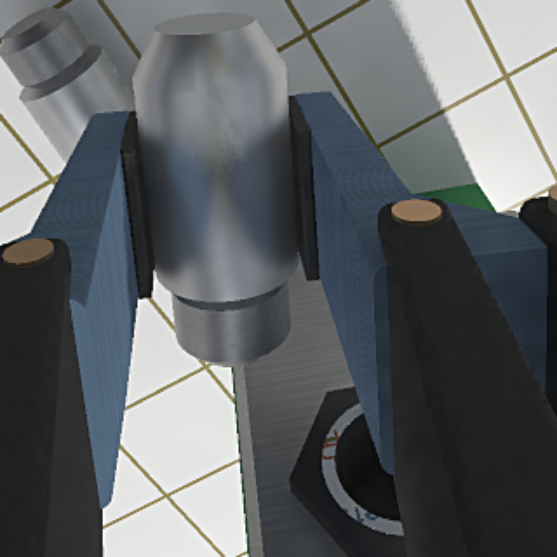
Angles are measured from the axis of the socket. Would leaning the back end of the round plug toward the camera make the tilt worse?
No

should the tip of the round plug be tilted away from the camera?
yes

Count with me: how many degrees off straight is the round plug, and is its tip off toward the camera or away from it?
9 degrees, toward the camera.

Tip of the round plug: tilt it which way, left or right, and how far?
4° to the right

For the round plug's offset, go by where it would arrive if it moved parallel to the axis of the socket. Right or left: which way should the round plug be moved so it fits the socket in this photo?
right

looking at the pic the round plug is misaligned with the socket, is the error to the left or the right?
to the left

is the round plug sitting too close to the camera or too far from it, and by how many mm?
too far from the camera, 17 mm

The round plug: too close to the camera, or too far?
Too far
